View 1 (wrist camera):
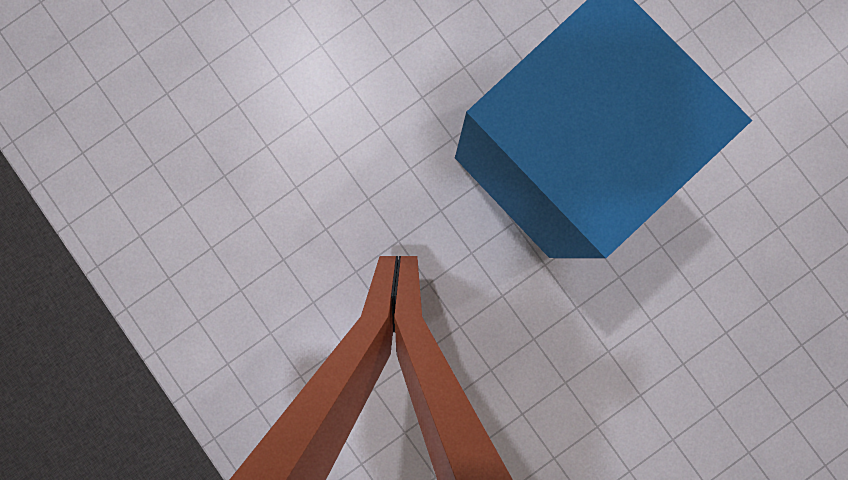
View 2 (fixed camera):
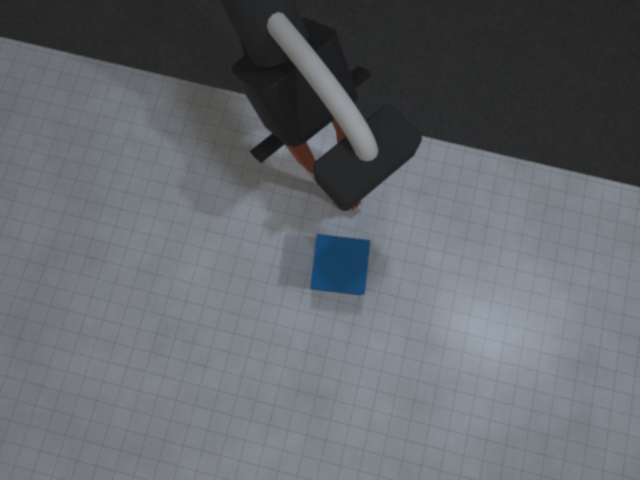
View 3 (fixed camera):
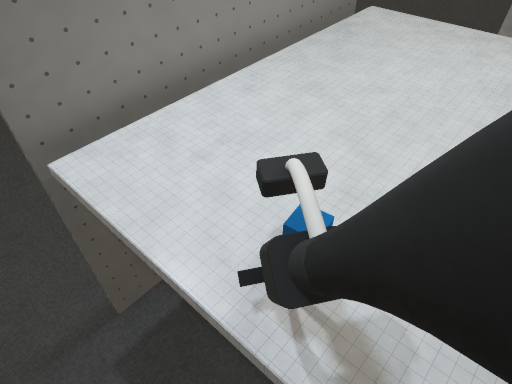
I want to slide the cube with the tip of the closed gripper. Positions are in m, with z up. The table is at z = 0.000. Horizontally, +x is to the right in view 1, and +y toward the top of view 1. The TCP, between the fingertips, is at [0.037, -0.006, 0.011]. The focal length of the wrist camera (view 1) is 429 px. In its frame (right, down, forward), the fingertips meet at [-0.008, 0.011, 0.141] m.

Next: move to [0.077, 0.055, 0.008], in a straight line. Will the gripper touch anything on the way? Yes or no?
Yes
